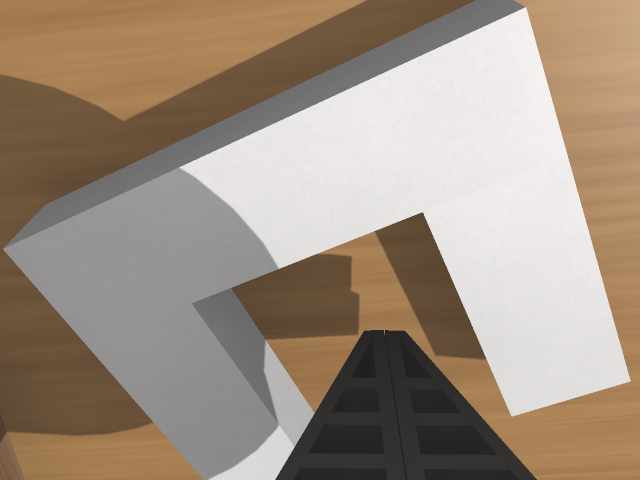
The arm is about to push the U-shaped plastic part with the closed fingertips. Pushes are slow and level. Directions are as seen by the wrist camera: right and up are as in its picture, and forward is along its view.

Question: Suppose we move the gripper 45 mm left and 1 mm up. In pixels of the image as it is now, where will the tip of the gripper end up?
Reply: (157, 345)

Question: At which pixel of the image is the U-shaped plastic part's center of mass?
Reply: (322, 269)

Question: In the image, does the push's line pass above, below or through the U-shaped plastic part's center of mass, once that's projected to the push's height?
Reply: Below it

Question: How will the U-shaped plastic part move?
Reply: It slides, and turns clockwise by about 20° (seen from above).
